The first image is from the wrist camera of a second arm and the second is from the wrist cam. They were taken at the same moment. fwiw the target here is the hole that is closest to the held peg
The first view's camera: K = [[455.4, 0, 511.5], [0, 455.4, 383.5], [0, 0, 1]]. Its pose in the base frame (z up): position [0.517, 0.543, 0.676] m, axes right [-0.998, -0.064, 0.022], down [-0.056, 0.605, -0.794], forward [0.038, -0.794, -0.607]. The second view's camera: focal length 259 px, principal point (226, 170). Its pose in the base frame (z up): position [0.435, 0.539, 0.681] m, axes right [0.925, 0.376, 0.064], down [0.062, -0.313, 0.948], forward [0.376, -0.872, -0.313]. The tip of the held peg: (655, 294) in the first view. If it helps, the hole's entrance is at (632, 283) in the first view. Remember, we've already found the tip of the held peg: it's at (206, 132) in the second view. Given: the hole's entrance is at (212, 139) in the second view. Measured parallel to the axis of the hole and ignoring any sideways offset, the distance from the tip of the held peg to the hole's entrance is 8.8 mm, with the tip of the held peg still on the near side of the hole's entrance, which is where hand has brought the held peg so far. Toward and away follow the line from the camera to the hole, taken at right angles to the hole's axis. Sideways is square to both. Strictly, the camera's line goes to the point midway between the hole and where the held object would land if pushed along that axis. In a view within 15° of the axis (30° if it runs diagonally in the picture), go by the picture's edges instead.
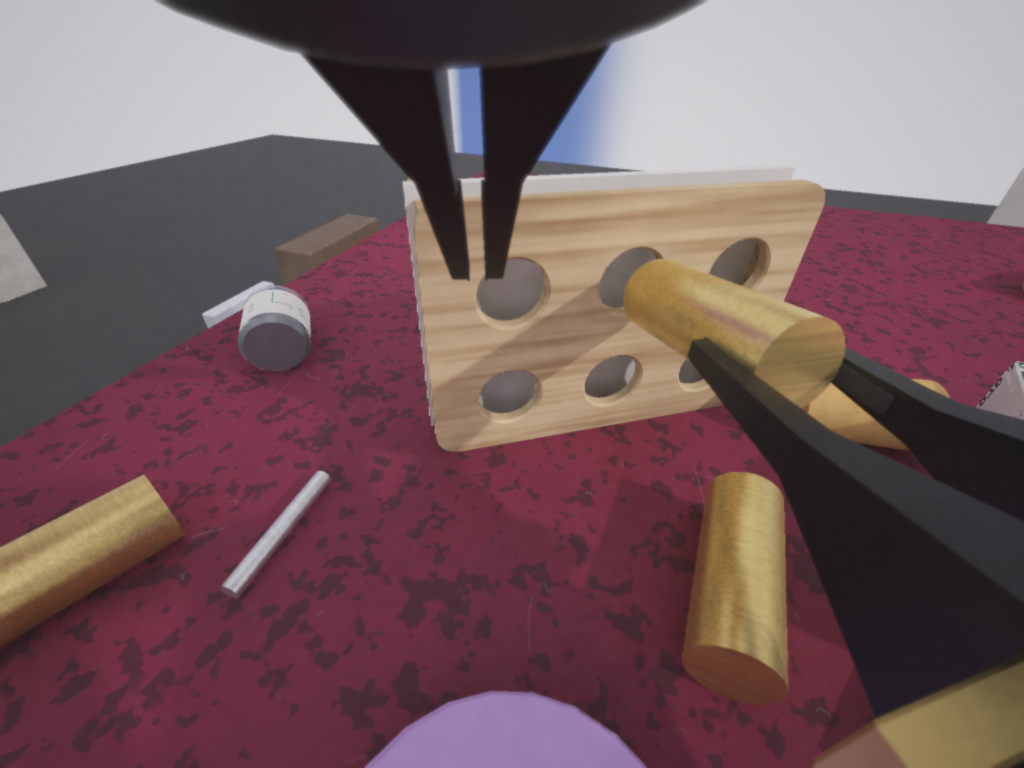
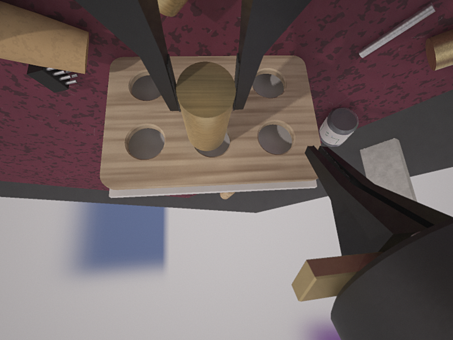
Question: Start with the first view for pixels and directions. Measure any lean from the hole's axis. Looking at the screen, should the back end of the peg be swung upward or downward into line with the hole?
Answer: downward

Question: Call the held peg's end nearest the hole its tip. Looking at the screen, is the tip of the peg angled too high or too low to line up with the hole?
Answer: Too low

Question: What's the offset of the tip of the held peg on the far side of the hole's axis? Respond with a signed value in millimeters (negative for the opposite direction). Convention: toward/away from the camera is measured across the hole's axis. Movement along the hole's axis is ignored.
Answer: 2.6

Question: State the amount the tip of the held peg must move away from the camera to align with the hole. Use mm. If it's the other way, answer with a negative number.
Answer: -2.6

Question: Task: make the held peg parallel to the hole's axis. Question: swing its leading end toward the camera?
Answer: yes

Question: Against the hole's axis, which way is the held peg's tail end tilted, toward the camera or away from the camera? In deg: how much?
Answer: 7° toward

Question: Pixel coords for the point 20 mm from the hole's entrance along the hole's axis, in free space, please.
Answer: (664, 312)

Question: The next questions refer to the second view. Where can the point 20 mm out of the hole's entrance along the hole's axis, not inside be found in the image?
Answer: (212, 123)

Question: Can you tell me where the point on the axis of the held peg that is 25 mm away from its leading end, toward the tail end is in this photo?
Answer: (206, 117)

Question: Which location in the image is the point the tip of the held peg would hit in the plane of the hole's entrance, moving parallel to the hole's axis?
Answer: (206, 139)

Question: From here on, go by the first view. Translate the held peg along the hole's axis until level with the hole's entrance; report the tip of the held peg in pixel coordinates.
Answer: (641, 282)

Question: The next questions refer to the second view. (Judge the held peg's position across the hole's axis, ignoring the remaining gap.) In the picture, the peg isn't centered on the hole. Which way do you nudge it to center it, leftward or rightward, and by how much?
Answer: Rightward, 3.3 mm

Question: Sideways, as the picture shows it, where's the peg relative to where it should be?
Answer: Too far left
